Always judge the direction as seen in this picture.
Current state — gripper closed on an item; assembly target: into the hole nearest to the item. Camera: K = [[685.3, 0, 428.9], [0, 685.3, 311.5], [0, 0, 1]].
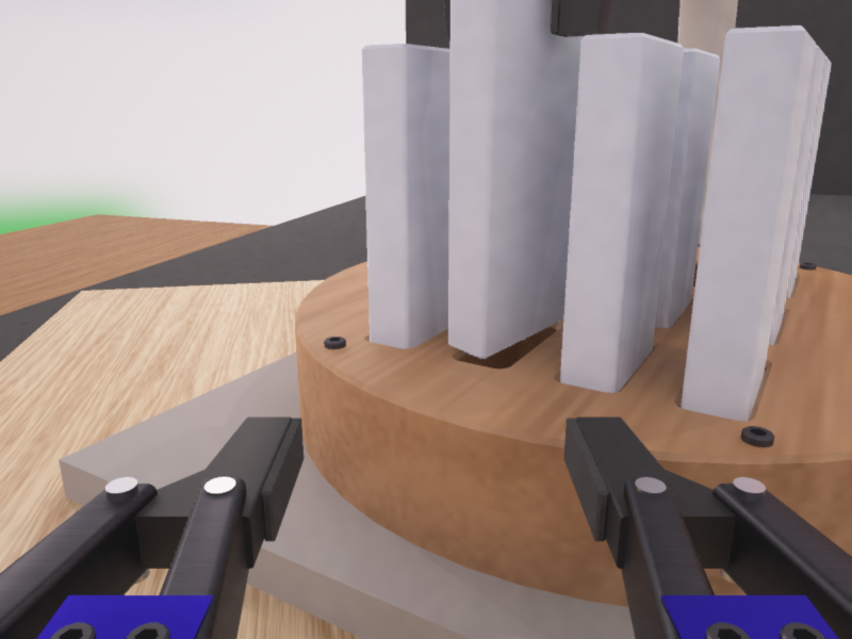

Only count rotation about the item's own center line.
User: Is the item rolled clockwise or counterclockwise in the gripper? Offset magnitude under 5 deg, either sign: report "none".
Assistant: Clockwise
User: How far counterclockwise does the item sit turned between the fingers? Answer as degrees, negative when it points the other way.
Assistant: -14
